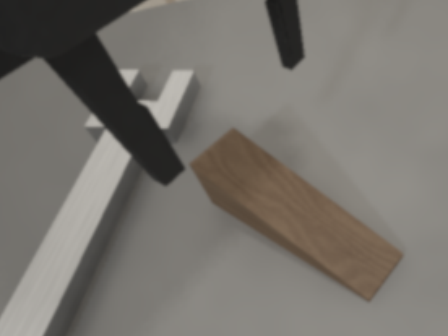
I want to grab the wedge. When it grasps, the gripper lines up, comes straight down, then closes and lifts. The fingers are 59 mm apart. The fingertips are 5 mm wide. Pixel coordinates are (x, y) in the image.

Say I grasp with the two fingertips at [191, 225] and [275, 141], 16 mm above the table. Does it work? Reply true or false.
true
